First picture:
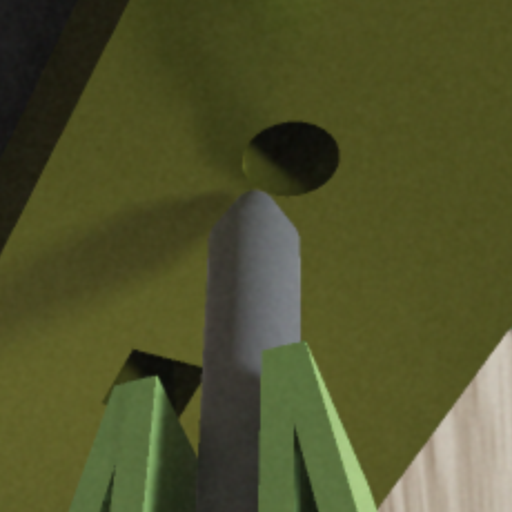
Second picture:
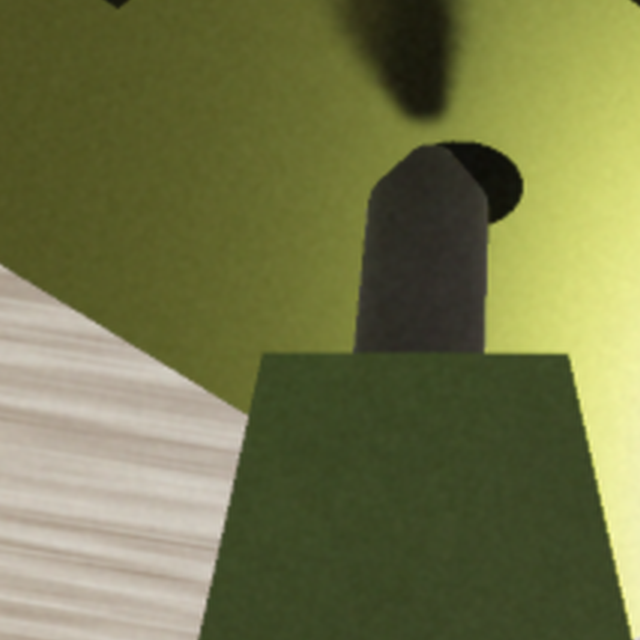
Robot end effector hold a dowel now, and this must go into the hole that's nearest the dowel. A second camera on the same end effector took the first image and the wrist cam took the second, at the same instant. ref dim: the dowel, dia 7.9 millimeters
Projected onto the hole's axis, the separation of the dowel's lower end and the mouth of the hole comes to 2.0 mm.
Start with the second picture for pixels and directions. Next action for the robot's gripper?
Tilt the dowel's tail end 6° to the far side, pivoting on its tip. Shift the dowel 2.0 mm right and 4.2 mm to the far side. Then push it straight in.
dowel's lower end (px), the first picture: (254, 203)
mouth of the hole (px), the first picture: (291, 159)
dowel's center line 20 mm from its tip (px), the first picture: (251, 380)
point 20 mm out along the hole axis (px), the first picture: (316, 324)
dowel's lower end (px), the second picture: (431, 162)
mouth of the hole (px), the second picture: (460, 185)
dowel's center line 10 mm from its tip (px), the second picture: (424, 264)
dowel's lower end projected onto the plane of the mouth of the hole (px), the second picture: (432, 141)
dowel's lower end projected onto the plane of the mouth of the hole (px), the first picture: (252, 188)
